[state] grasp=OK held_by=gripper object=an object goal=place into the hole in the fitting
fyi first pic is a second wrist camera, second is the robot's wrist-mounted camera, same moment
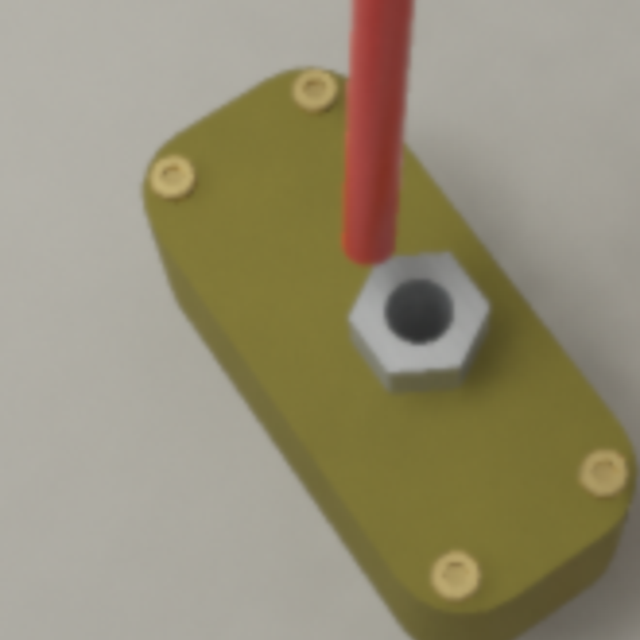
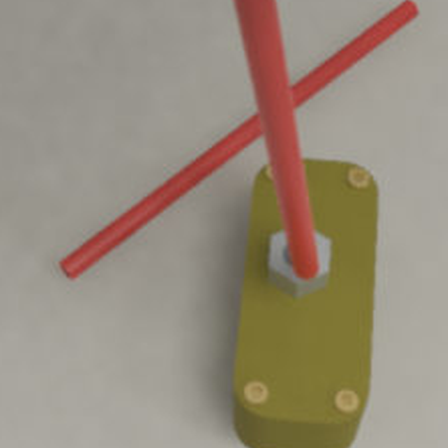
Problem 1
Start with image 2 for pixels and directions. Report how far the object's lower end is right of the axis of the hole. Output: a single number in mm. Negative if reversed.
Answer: 2

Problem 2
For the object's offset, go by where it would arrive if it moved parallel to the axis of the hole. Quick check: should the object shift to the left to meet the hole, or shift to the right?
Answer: It should shift to the left.

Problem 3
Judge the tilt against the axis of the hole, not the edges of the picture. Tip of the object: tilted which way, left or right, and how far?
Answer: 7.7° to the right

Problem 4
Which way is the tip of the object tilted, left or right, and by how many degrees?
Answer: Right, 7.7 degrees

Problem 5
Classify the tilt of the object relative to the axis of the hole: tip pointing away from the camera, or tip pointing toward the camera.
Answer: away

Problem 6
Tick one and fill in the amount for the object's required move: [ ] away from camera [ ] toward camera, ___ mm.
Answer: Away from camera, 8 mm

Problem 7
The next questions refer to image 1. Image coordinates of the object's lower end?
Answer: [369, 243]

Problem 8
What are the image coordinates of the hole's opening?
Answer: [419, 311]

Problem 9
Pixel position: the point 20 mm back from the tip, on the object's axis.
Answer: [374, 143]

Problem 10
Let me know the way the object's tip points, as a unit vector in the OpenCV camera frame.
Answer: [-0.06, 0.54, 0.84]

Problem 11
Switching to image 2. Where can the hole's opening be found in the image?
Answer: [299, 253]

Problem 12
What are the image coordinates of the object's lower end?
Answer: [306, 267]

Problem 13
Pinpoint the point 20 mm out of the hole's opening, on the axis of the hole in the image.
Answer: [305, 208]

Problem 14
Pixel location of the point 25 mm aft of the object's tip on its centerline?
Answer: [296, 217]

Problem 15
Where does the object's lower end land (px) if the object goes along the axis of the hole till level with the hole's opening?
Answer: [304, 282]

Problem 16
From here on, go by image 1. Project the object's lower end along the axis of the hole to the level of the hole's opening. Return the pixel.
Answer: [371, 268]

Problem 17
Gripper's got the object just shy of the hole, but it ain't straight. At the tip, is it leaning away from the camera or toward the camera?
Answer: Toward

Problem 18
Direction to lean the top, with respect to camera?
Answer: Toward the camera.

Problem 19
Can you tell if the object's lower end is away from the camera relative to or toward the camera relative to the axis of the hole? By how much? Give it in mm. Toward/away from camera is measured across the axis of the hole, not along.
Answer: away, 6 mm

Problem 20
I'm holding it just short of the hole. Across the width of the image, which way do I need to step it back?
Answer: To the right.

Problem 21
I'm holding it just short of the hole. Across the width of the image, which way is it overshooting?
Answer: To the left.
